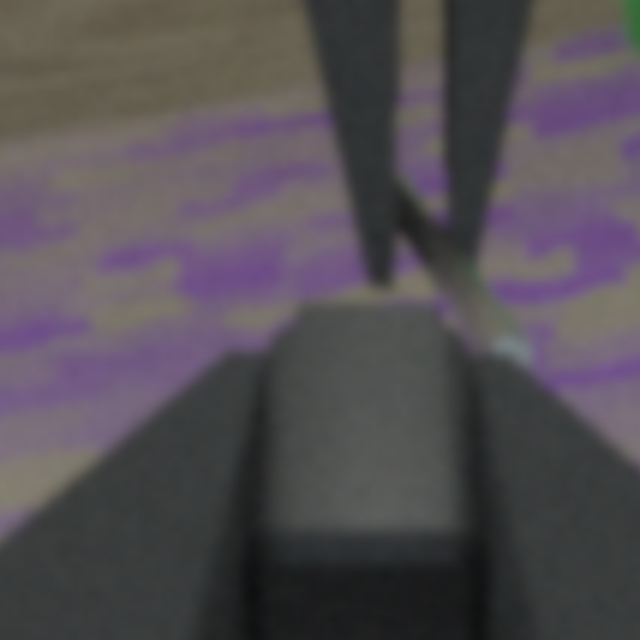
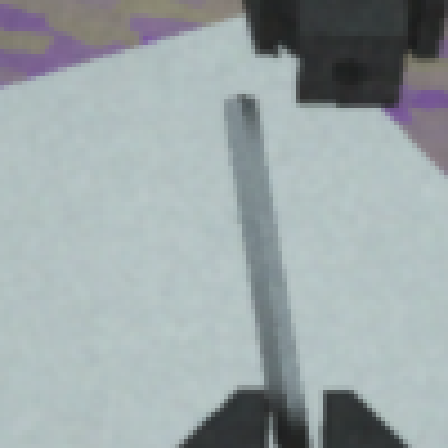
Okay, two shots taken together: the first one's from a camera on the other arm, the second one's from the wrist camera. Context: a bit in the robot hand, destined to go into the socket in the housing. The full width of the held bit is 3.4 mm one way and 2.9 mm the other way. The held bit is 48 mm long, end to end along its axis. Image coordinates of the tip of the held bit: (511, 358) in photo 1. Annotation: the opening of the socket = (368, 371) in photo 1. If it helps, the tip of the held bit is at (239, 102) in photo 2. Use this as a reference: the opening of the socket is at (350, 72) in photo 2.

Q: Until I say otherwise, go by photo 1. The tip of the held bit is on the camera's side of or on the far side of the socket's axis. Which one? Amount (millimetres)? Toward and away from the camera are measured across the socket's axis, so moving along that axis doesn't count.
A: Far side, 1.4 mm

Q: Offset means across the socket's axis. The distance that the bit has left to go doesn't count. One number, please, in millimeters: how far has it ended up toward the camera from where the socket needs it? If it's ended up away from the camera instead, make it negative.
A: -1.4 mm

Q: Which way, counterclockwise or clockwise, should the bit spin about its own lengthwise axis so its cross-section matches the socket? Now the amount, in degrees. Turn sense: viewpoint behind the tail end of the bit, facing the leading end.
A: Can't tell exactly from this view: somewhere between 12 deg clockwise and 19 deg counterclockwise. I'd look again from closer, or from another side.

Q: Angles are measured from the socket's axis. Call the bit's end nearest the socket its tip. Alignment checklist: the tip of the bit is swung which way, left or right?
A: right

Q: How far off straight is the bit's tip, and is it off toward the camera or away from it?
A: 6°, toward the camera

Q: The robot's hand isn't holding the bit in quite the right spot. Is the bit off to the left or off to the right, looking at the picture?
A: It's off to the right.

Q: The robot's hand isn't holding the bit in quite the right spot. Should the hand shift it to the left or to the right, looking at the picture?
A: It should shift it to the left.
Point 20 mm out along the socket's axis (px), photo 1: (369, 250)
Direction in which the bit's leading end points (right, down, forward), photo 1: [0.17, 0.41, -0.90]
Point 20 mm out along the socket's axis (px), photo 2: (351, 279)
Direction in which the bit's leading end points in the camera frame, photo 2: [-0.15, -0.97, 0.20]
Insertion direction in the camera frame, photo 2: [0.01, -0.95, 0.32]
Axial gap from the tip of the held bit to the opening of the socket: 3.0 mm
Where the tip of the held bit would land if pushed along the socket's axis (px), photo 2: (240, 73)
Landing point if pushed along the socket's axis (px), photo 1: (514, 379)

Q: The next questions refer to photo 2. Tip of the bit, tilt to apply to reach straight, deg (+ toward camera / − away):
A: -7°

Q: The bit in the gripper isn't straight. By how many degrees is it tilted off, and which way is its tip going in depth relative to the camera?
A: 7°, tip toward the camera
